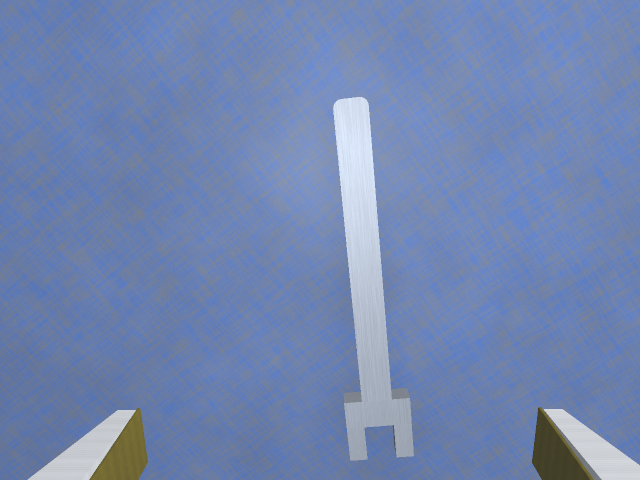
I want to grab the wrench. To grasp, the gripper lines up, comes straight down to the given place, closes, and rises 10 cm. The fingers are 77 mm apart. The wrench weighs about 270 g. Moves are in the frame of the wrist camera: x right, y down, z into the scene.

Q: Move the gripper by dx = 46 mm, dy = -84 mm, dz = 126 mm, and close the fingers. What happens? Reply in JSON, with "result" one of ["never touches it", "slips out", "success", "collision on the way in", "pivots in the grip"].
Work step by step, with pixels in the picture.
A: Open fingertips: (343, 145) and (506, 141)
Their height above the table: 5 mm
Way in: a finger hits the wrench at (342, 132).
Answer: {"result": "collision on the way in"}

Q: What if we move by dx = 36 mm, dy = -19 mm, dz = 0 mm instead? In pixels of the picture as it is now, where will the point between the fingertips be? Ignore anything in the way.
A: (517, 337)

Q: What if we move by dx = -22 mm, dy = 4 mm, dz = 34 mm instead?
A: (252, 397)

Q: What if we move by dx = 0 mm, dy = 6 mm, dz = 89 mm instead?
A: (328, 354)
